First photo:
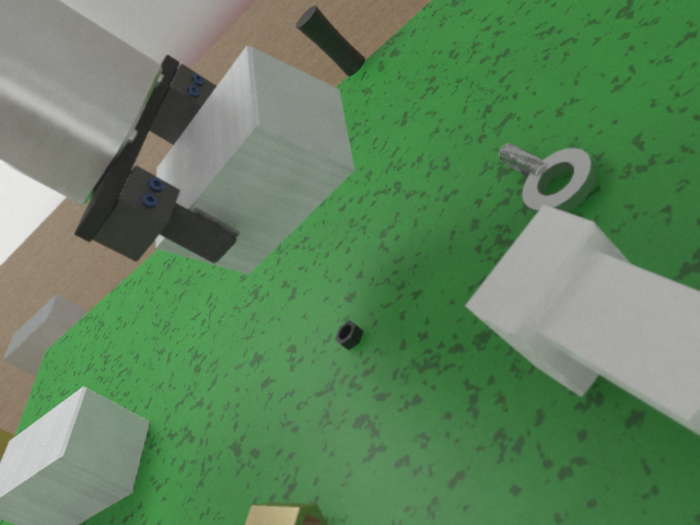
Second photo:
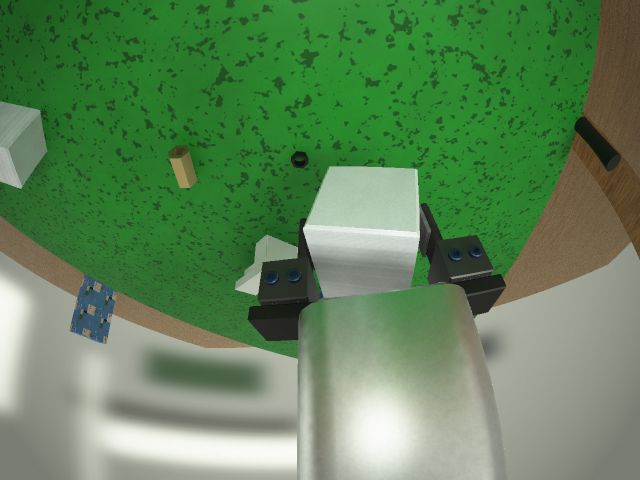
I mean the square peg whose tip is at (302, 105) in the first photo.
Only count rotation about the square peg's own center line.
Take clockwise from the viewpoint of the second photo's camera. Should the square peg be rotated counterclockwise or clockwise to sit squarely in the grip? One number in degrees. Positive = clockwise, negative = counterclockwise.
-15.5
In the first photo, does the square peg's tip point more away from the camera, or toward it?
toward
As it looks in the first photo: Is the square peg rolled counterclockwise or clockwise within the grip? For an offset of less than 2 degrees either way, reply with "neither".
counterclockwise
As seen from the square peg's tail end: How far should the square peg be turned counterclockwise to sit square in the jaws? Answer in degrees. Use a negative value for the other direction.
15.5
